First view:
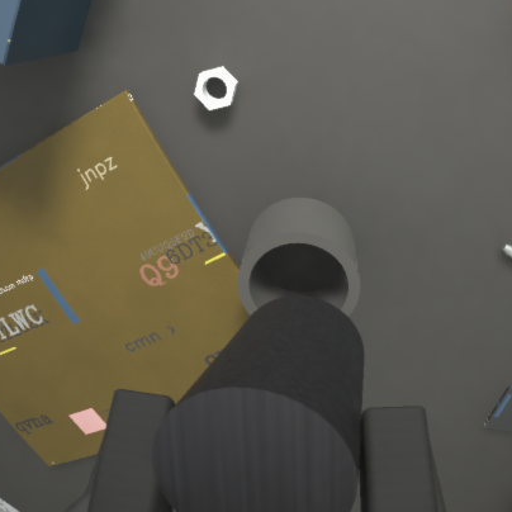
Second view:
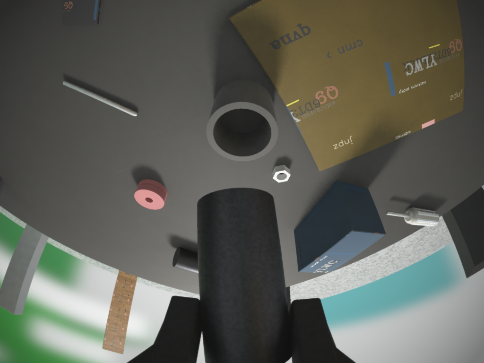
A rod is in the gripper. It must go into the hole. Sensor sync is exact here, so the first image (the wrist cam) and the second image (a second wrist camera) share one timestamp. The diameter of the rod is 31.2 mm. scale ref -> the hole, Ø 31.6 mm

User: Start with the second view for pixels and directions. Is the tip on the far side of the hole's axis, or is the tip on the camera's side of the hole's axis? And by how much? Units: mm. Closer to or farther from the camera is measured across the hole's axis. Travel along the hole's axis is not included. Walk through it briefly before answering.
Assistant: The second view: tip at (235, 204), hole at (242, 134)
The first view: tip at (300, 354), hole at (298, 287)
Let g be the gap along the axis, d the offset away from the second view's camera, and s the offset to the right in the second view
s ≈ -1.3 mm
In the second view it looks 28.1 mm out along the axis: 0.57 g + 0.82 d + 0.01 s = 28.1
In the first view it looks 17.2 mm out along the axis: 0.47 g - 0.88 d - 0.02 s = 17.2
Solving: g = 43.8 mm, d = 3.9 mm
=> 3.9 mm to the far side
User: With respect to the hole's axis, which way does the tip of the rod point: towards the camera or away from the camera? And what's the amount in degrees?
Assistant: 15 degrees towards
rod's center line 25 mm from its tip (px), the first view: (285, 392)
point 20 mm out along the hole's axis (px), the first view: (296, 319)
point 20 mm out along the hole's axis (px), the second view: (241, 158)
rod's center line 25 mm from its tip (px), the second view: (240, 266)
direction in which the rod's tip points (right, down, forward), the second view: [-0.08, -0.88, 0.46]
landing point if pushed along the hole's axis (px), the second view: (239, 140)
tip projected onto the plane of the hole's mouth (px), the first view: (303, 276)
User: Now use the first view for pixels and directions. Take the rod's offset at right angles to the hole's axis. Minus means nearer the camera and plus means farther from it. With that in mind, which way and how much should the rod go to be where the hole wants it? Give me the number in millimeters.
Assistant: +4.1 mm
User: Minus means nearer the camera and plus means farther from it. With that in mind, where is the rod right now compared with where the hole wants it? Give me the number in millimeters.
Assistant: -4.1 mm
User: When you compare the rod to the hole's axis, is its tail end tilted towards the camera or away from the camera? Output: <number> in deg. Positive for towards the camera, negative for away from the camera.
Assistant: 15
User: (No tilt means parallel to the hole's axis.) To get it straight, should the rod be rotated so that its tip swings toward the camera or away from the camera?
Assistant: Toward the camera
